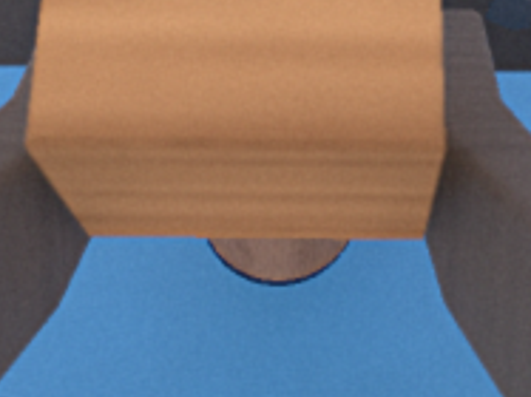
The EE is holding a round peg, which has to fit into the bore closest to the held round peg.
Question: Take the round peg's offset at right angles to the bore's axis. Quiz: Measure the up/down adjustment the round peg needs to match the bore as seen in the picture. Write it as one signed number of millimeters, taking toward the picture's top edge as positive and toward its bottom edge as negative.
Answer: +2.0 mm

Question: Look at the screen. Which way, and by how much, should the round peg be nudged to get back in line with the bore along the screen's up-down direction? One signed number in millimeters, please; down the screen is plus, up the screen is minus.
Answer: -2.0 mm
